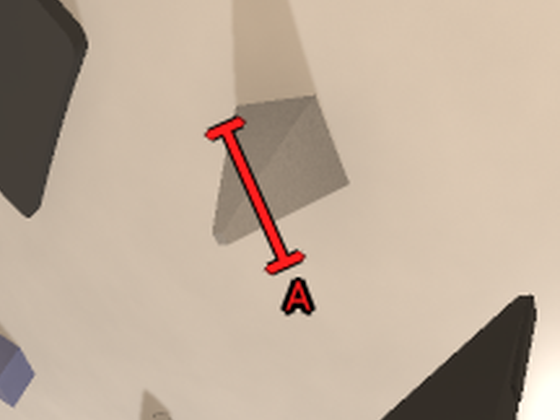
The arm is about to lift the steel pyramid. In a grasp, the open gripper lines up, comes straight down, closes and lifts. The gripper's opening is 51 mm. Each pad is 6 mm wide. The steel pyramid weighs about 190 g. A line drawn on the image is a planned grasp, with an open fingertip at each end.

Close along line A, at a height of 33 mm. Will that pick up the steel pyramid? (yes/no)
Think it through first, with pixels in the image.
Open fingertips: [225, 128] and [284, 262]
Way in: clear.
The fingers overlap it by 17 mm from their tips.
Width at the pads: 14 mm
Once gripped, the pads press on it about 15° from head-on.
Weight: about 190 g
Center of mass: [273, 168], 4 mm horizontally from the middle of where it's gripped
The pads can hold that.
Answer: yes
